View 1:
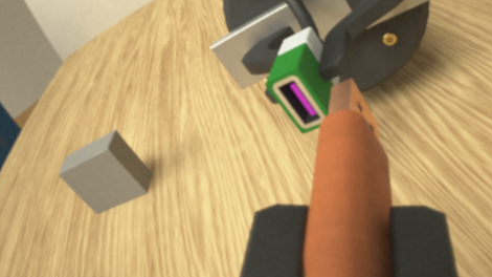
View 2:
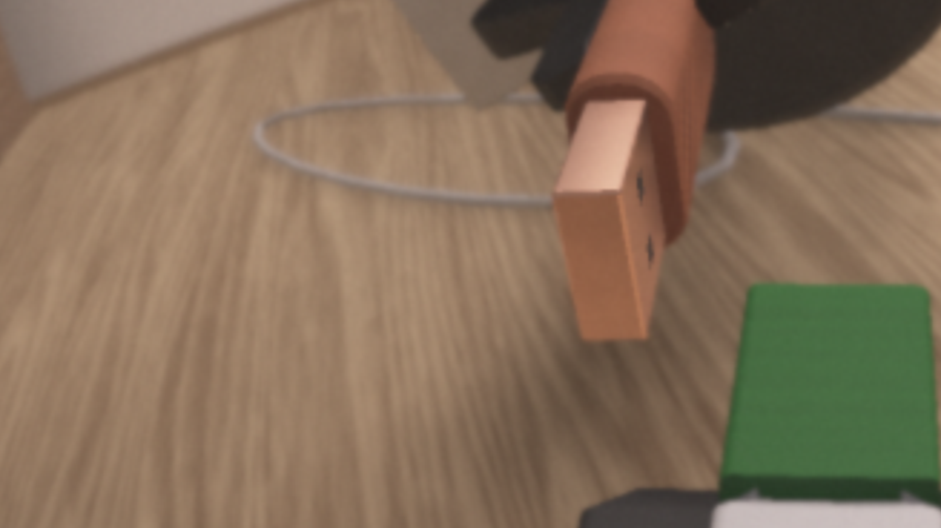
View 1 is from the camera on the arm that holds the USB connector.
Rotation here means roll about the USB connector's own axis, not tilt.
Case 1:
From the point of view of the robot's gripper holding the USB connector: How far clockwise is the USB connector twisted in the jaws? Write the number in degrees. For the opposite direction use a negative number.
-27
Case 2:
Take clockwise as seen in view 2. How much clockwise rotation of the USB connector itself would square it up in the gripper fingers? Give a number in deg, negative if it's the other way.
-27
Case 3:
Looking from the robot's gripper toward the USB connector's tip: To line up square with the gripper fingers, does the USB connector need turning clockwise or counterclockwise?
clockwise
